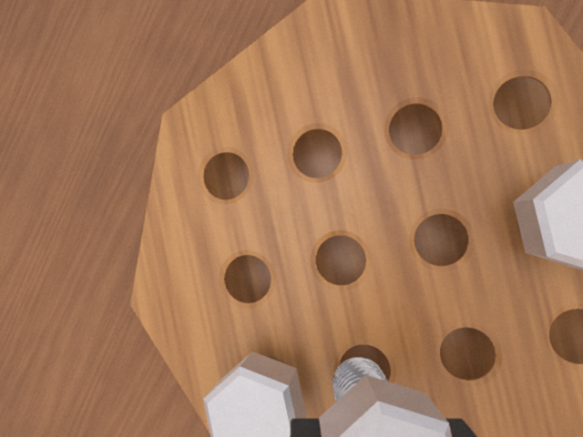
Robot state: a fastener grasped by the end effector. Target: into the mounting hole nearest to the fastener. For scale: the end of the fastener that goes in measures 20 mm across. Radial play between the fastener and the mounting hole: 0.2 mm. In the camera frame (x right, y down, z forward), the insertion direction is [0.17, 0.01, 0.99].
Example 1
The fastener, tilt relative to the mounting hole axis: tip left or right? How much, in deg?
Left, 9.6 degrees
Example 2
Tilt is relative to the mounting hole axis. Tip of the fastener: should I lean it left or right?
Right.
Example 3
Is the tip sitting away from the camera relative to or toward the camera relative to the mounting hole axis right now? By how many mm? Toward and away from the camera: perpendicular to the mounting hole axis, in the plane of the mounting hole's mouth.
Away, 1 mm
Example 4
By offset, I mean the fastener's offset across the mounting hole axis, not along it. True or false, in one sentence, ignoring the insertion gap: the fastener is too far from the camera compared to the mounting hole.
True, it is too far from the camera.
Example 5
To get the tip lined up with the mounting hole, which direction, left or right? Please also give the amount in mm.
Right, 3 mm
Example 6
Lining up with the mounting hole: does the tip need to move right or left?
Right
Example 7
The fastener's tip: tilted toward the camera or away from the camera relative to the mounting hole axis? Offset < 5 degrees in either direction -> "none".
none
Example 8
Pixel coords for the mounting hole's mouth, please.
(364, 370)
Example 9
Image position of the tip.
(357, 382)
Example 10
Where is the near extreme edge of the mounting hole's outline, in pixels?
(364, 345)
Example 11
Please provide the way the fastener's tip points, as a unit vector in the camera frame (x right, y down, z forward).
[0.00, 0.00, 1.00]
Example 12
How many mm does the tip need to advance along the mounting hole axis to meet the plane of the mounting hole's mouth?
8 mm
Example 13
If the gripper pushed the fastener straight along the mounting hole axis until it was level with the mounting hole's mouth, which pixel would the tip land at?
(358, 374)
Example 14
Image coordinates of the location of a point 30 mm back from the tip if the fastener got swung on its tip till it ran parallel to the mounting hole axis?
(357, 420)
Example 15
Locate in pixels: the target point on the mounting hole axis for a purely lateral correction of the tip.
(364, 378)
